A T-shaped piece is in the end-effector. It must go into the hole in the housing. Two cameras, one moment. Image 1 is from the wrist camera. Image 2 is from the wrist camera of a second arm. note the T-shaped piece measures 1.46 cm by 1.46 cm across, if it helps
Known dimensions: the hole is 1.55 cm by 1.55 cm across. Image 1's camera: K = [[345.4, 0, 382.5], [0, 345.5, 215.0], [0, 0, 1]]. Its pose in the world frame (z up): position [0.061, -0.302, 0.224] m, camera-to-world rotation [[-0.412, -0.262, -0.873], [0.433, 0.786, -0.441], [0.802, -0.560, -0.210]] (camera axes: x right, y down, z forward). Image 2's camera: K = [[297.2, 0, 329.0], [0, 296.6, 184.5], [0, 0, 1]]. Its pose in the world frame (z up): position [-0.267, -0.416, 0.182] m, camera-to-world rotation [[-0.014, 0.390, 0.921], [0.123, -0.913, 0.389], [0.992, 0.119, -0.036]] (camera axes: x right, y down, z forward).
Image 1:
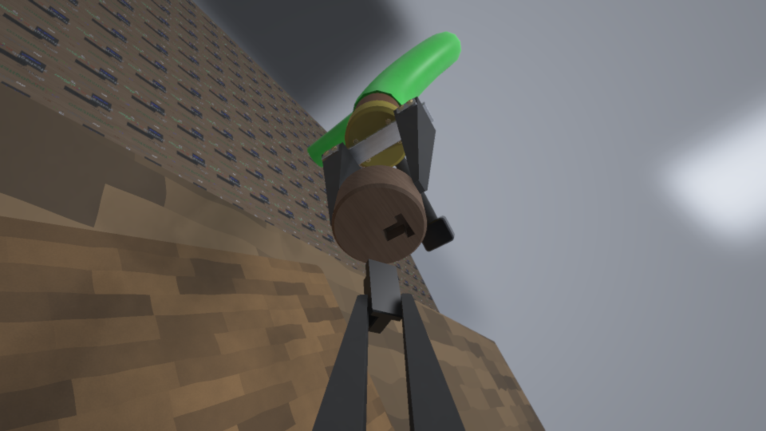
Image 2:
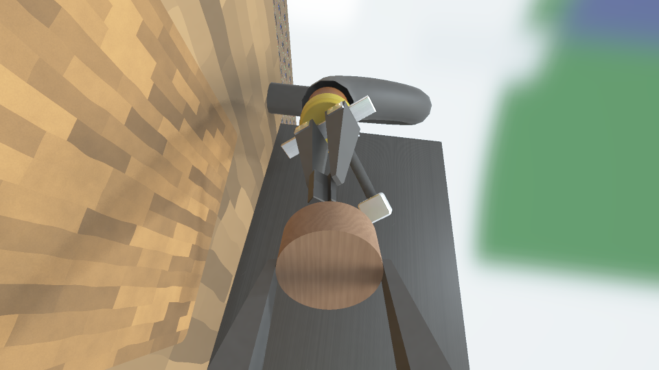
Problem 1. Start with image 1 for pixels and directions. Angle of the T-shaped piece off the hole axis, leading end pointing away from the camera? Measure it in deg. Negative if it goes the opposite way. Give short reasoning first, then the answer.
If it were straight, the T-shaped piece would be seen about 39° from end-on
It's seen about 48° from end-on
Its rear end leans 48 - 39 = 9° further from the camera, so its leading end points nearer to the camera
=> -9

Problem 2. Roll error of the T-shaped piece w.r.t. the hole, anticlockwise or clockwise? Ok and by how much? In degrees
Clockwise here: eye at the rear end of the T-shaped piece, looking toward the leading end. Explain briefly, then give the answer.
Across its leading end, its midline runs from (363, 268) to (388, 274)
Matched to the hole, that would run from (368, 263) to (382, 279)
So it's rolled about 33° anticlockwise
=> 33 degrees anticlockwise

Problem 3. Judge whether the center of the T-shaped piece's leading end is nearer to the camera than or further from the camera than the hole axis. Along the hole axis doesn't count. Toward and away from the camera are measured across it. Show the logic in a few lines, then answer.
Leading end at (375, 271), hole at (395, 230)
Gap along the axis ≈ 26.4 mm
Pushed straight in, it lands at (376, 240)
Its miss has a component of 10.1 px further from the camera
Scale that way ≈ 1.53 px/mm
Offset = 10.1 / 1.53 = 6.6 mm
=> Further

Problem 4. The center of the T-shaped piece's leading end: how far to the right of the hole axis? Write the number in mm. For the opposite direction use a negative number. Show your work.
Leading end at (375, 271), hole at (395, 230)
Gap along the axis ≈ 26.4 mm
Pushed straight in, it lands at (376, 240)
Its miss has a component of 20.0 px to the left
Scale that way ≈ 1.83 px/mm
Offset = 20.0 / 1.83 = 10.9 mm
=> -10.9

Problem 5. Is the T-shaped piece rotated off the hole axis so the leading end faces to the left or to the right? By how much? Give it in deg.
4 degrees left

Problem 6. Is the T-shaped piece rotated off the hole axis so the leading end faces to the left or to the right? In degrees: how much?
4 degrees left
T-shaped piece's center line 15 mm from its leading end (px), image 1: (378, 296)
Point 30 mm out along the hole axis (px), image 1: (398, 264)
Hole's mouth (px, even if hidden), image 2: (342, 230)
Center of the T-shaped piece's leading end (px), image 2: (320, 204)
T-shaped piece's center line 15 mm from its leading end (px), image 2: (320, 189)
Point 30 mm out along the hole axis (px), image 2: (340, 201)
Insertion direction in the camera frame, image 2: [0.00, 0.48, -0.88]
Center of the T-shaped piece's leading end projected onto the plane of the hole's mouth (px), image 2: (319, 230)

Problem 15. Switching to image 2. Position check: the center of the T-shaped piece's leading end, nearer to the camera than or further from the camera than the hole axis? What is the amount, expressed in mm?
0.5 mm nearer
